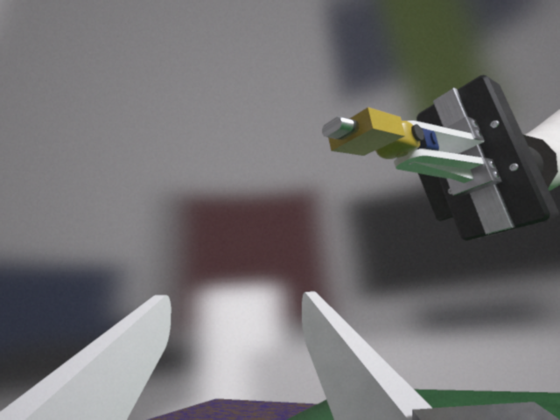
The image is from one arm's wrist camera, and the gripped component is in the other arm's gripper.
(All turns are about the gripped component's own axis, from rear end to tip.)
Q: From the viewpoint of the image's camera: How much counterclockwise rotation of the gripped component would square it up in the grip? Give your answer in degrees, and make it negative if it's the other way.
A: 4.8
